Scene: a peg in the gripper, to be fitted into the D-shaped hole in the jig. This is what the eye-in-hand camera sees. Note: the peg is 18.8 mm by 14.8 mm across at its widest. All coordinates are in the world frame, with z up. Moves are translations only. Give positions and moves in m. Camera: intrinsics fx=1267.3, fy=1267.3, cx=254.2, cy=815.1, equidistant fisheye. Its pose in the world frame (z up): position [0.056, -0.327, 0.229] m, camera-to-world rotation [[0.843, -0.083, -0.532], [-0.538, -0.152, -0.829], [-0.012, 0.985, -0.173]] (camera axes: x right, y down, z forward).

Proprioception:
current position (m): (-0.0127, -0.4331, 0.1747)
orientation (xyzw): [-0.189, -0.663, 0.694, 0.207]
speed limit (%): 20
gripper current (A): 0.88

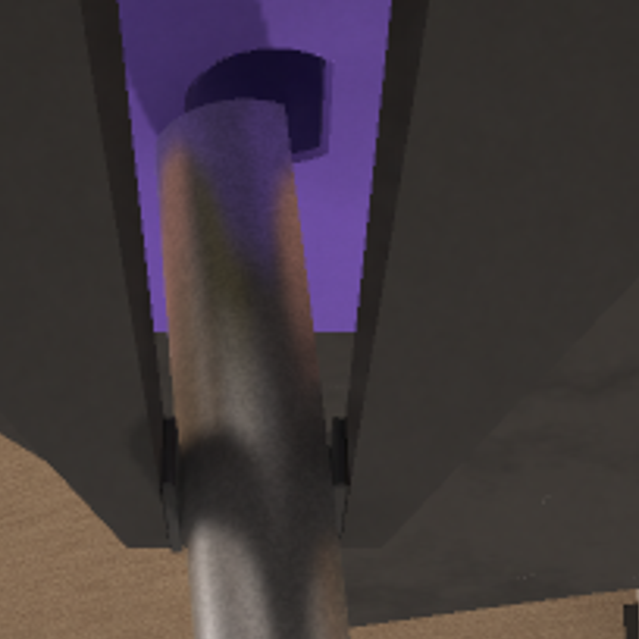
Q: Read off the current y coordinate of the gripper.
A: -0.4331

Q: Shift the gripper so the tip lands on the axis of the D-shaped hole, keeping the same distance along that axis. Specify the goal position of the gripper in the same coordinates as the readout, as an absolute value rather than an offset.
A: (-0.0071, -0.4326, 0.1747)

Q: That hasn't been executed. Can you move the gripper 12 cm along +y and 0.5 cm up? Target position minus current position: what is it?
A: (0.0000, 0.1200, 0.0050)

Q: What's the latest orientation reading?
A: [-0.189, -0.663, 0.694, 0.207]
